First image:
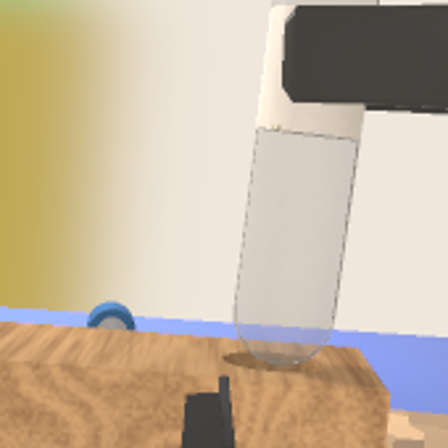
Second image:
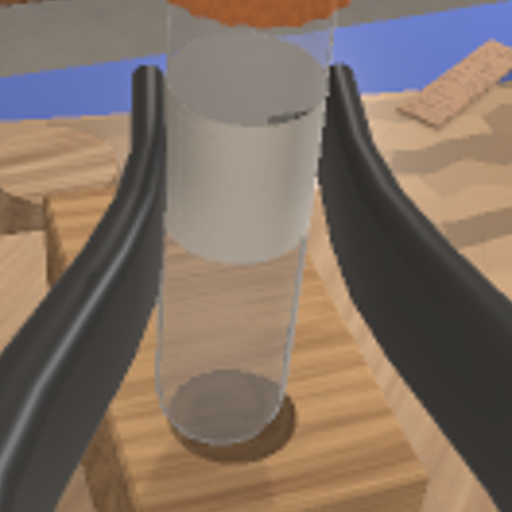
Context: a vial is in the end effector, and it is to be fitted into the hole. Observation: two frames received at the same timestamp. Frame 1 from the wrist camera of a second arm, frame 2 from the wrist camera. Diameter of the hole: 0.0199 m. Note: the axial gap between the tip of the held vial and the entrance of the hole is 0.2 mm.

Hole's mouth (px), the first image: [273, 361]
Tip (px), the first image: [277, 363]
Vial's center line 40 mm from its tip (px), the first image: [305, 152]
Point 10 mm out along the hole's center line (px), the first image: [277, 310]
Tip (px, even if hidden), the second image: [217, 419]
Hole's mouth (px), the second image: [232, 415]
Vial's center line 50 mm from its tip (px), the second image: [239, 173]
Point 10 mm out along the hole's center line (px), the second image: [235, 371]
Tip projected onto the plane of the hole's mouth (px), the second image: [216, 420]
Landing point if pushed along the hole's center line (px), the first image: [277, 364]
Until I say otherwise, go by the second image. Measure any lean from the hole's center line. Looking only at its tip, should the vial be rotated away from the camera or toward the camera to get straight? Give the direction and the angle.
Toward the camera, 2.6°
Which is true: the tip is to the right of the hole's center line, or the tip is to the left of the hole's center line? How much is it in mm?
Left, 2 mm
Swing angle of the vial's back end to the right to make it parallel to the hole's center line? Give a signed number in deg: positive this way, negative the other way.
-0.9
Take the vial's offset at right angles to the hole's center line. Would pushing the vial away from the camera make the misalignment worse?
No
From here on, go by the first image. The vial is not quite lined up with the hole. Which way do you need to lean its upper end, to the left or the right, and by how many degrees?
To the left, 2.8°
